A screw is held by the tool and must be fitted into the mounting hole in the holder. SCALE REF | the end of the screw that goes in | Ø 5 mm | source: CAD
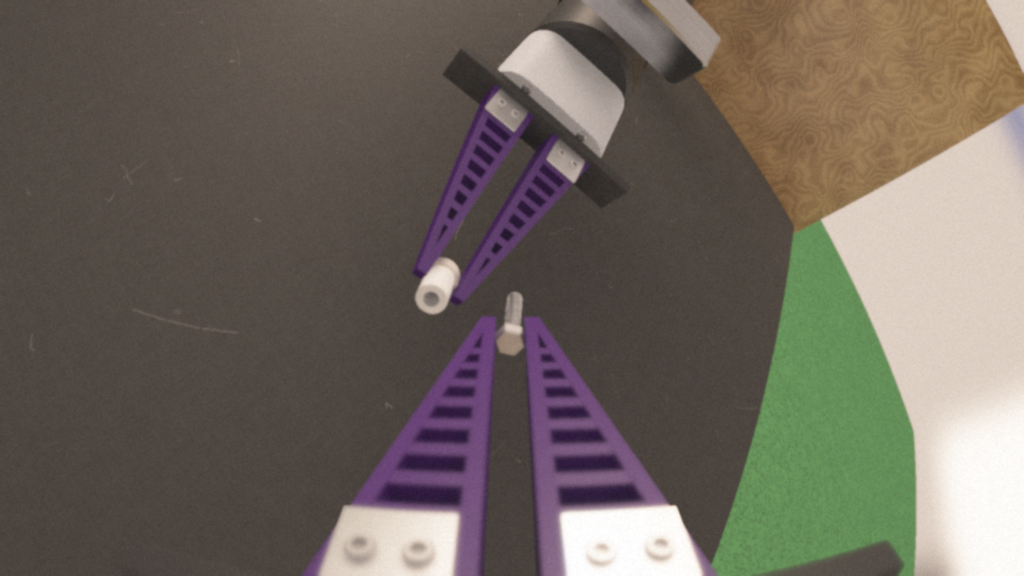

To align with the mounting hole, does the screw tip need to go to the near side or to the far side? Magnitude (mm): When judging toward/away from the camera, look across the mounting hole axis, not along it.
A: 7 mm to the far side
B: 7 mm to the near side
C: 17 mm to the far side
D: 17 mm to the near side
A
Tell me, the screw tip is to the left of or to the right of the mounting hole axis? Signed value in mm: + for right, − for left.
27
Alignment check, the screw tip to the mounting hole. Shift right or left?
left
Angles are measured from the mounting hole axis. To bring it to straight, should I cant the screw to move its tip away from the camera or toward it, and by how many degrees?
Tip away from the camera, 2.8°
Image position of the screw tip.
(514, 298)
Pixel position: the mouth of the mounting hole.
(431, 299)
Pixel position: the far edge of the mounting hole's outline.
(429, 306)
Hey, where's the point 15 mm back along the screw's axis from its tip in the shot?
(512, 319)
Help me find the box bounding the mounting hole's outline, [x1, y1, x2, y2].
[422, 291, 439, 307]
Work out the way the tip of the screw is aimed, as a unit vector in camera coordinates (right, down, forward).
[0.04, -0.39, 0.92]
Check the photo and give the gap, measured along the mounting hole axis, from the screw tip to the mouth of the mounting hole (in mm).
0
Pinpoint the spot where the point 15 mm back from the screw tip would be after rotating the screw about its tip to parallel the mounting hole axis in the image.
(514, 317)
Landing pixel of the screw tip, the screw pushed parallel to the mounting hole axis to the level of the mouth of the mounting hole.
(514, 298)
